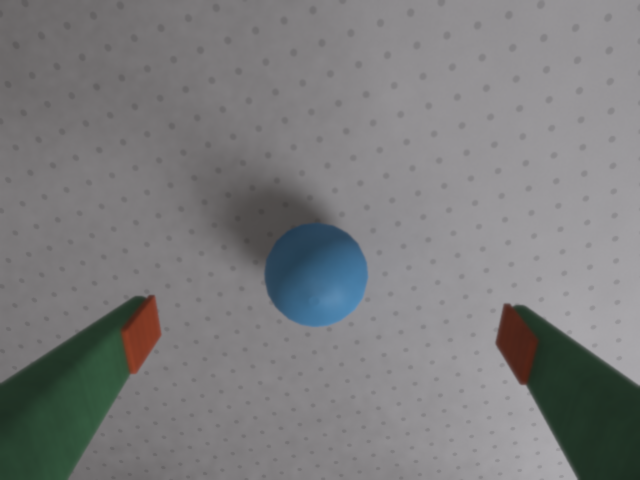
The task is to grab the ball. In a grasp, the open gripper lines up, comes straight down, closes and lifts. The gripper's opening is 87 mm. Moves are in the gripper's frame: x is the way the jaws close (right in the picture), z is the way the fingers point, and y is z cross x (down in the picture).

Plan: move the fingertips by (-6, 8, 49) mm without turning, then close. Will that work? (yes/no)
yes

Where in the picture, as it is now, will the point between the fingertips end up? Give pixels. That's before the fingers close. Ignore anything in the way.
(312, 262)

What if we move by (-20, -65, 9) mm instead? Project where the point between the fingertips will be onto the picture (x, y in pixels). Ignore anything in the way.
(242, 38)

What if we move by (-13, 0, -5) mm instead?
(274, 329)

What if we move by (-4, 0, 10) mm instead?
(314, 299)

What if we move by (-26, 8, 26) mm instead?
(249, 292)
